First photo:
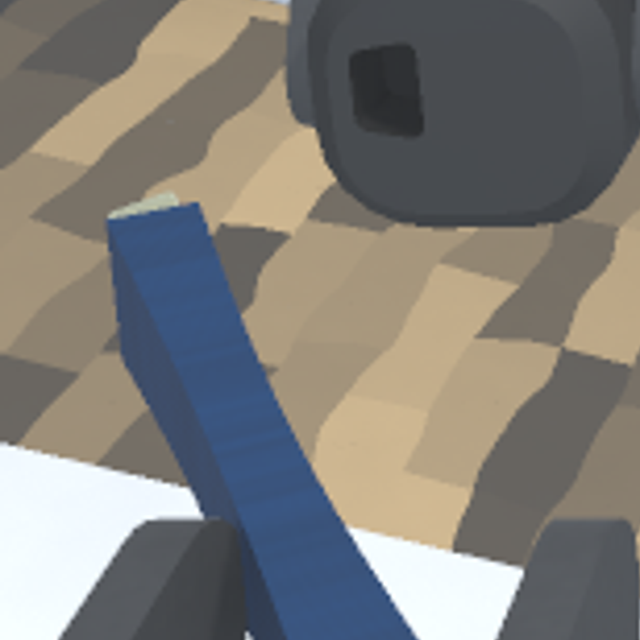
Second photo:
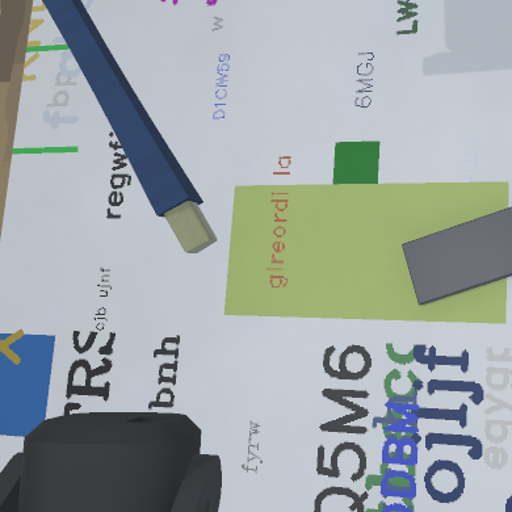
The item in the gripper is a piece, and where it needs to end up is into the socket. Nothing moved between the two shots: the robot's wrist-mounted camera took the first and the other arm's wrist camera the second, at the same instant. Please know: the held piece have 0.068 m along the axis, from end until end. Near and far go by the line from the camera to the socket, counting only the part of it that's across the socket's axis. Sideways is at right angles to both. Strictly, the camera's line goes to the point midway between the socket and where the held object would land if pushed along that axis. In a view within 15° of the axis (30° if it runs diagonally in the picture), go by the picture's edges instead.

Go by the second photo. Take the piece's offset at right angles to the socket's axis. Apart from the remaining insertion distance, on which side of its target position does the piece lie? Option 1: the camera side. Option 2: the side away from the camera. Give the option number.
1
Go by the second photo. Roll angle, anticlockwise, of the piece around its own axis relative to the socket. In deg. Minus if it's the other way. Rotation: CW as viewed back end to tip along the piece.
-0.7
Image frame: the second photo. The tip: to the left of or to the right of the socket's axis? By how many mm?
5.7 mm right
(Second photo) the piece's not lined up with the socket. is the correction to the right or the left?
to the left
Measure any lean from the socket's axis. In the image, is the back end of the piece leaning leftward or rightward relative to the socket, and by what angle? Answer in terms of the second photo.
Leftward, 31.4°
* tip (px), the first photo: (144, 245)
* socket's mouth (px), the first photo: (385, 91)
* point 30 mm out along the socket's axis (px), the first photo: (206, 301)
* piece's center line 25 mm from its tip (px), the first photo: (214, 401)
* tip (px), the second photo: (202, 246)
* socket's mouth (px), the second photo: (149, 419)
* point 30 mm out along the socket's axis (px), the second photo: (163, 203)
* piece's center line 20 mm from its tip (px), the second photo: (134, 126)
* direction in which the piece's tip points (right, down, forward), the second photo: [0.51, 0.86, -0.07]
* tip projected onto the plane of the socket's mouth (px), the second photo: (193, 420)
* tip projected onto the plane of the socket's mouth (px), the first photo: (295, 85)
